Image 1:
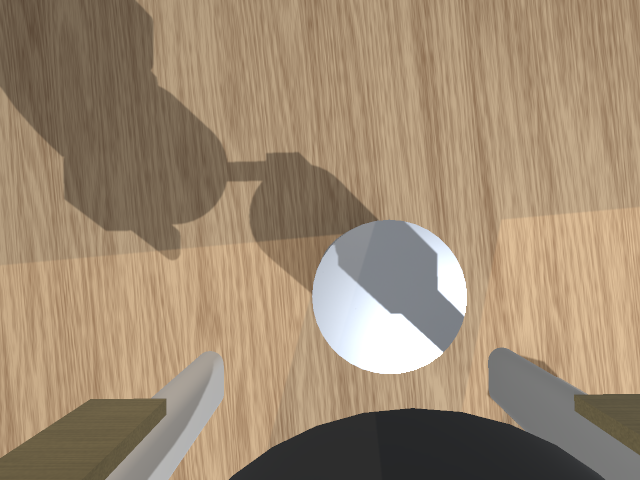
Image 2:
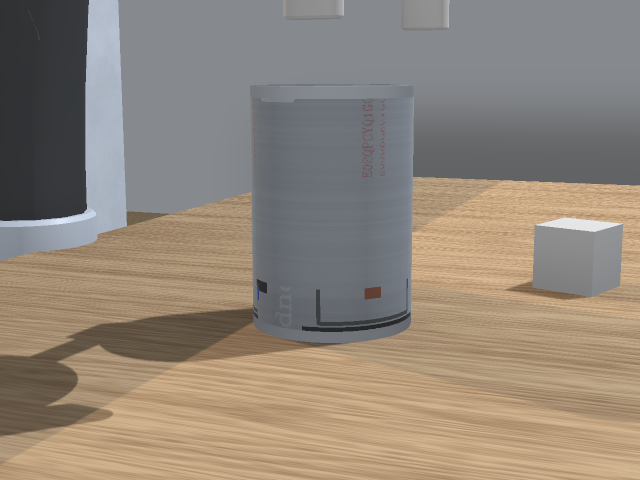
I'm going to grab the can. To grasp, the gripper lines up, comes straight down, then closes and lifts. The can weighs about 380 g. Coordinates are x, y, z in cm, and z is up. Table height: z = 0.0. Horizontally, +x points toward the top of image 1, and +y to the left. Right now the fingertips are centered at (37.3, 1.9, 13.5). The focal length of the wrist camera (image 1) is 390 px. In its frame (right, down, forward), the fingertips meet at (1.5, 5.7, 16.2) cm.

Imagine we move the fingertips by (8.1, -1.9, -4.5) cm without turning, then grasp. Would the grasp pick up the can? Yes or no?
No
